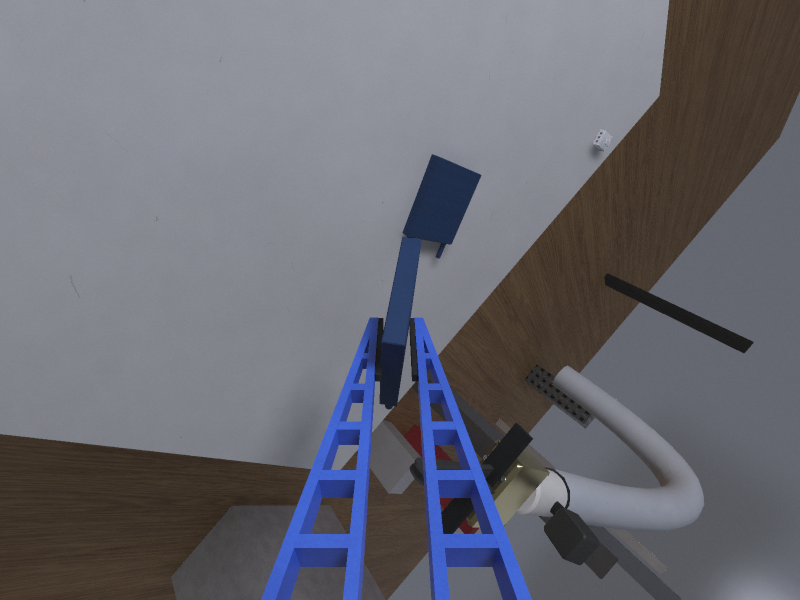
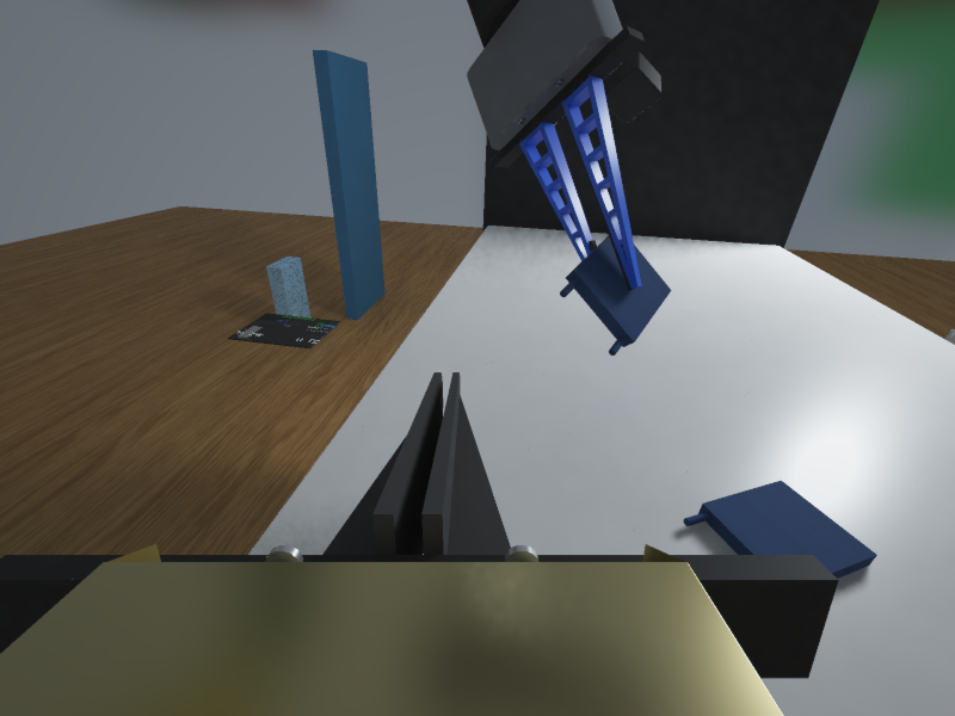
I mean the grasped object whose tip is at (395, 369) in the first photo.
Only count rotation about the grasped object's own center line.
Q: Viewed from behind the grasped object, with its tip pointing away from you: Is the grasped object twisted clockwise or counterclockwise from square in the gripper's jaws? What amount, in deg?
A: Clockwise, 8.6°

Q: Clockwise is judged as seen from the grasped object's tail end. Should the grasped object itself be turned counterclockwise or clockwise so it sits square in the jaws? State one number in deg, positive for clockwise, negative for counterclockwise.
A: -8.6

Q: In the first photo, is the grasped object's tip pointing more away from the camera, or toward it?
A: Away

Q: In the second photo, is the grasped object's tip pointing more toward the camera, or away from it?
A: Toward
